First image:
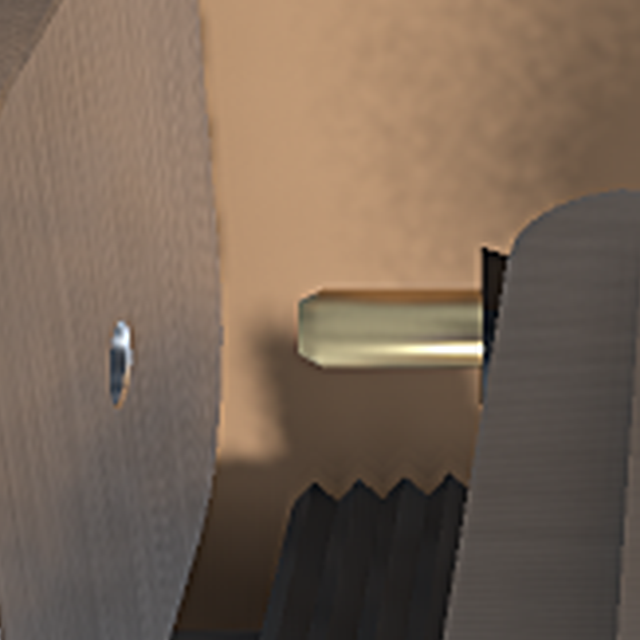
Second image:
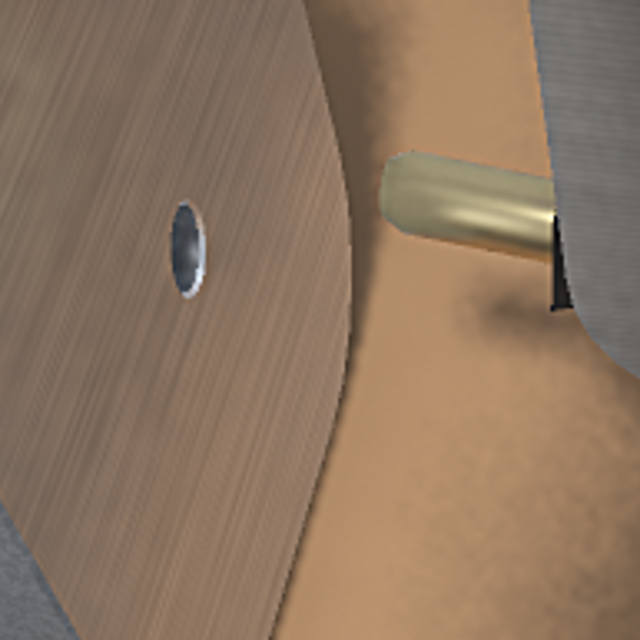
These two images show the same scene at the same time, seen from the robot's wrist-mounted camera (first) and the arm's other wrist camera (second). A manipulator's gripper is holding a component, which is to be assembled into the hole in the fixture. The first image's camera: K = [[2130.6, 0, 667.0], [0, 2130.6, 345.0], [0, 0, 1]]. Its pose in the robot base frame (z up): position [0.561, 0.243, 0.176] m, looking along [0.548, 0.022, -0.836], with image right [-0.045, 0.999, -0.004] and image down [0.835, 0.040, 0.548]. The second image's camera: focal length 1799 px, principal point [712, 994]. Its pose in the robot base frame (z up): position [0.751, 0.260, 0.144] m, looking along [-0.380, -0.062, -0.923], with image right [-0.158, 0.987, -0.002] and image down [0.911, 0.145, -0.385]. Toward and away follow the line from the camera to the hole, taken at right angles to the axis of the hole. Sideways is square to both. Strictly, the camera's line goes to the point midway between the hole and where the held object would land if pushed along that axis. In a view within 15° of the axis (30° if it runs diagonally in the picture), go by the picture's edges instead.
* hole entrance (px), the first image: [120, 364]
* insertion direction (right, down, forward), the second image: [-0.99, -0.14, 0.06]
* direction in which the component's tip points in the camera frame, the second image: [-0.98, -0.19, -0.02]
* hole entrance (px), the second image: [188, 249]
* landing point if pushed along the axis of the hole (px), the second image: [199, 165]
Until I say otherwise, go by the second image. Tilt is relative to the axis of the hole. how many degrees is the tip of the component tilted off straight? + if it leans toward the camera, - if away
+3°
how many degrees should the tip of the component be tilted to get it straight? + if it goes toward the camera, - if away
-3°
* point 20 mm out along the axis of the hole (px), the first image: [380, 375]
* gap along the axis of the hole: 14.5 mm
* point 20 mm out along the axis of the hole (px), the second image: [447, 281]
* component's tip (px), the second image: [386, 187]
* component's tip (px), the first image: [299, 327]
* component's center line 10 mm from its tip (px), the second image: [517, 214]
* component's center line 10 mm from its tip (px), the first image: [434, 327]
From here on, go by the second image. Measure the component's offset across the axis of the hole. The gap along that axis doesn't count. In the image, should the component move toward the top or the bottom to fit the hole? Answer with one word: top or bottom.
bottom
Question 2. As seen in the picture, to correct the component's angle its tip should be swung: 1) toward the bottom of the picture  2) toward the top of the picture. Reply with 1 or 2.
1
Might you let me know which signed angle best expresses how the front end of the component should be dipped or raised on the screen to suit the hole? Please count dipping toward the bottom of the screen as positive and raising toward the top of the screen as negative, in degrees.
+4°
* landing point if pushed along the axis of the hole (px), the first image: [105, 320]
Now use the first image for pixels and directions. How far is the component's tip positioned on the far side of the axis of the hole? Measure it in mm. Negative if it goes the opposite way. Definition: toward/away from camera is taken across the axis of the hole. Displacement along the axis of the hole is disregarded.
-5.4
